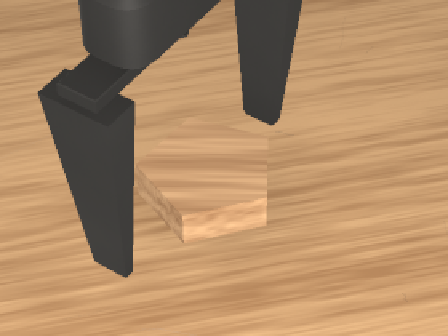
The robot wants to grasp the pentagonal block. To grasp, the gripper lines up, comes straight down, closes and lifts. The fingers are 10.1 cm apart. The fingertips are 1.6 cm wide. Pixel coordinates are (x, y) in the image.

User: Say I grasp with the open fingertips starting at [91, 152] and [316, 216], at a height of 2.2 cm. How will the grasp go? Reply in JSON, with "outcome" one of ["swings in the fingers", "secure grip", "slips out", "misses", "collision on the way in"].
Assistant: {"outcome": "misses"}
